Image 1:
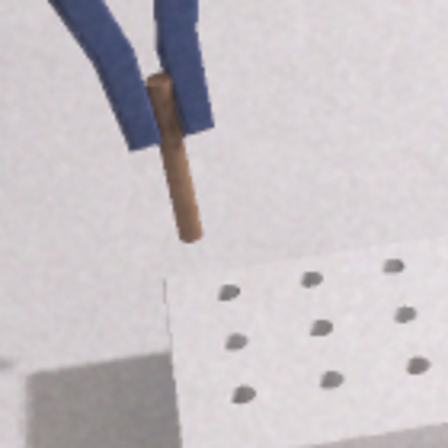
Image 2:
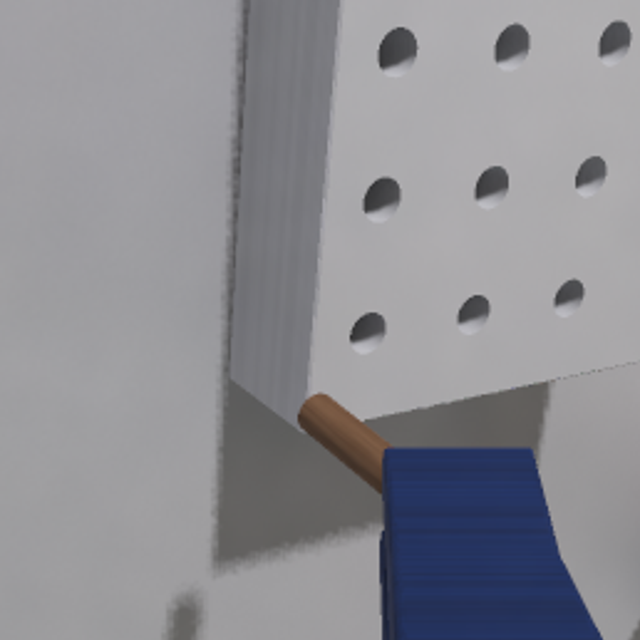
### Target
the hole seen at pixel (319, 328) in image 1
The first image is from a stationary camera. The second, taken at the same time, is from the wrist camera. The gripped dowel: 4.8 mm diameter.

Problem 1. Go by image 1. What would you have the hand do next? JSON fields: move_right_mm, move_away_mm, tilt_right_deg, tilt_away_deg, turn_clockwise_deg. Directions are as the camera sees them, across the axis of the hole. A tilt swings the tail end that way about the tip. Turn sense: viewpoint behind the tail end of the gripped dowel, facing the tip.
{"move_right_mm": 21.9, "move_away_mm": -27.0, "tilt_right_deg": 3, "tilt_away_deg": 1, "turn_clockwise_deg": 0}
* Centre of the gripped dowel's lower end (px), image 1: (191, 235)
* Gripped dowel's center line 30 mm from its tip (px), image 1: (163, 108)
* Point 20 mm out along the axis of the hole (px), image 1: (309, 241)
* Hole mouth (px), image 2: (492, 187)
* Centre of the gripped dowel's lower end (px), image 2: (315, 412)
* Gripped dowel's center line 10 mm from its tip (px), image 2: (366, 453)
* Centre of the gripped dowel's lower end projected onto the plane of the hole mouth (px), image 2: (284, 389)
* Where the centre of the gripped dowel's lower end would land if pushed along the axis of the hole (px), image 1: (195, 263)
